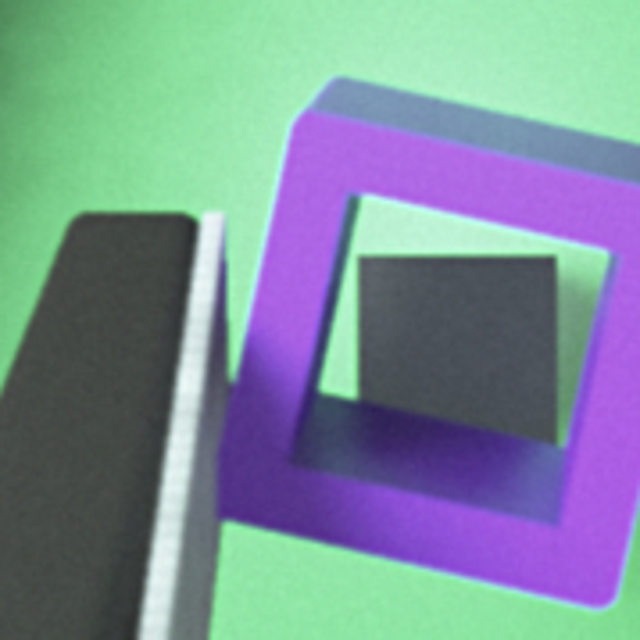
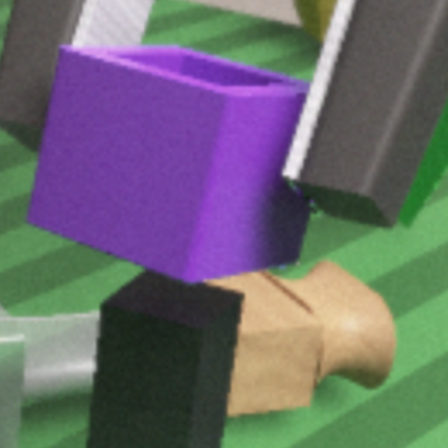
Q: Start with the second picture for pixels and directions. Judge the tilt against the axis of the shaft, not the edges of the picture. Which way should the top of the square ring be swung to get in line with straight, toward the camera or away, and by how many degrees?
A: Toward the camera, 8°

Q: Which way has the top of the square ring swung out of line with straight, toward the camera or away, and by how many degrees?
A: Away from the camera, 8°

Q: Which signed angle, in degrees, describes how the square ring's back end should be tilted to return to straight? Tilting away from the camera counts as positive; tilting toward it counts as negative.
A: -8°

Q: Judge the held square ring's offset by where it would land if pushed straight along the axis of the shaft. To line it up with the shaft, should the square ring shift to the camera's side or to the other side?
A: the other side

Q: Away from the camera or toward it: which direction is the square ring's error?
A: Toward the camera.

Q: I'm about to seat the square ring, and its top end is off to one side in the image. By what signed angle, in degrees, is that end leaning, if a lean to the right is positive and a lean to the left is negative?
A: 6°

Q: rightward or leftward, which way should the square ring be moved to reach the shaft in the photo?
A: rightward
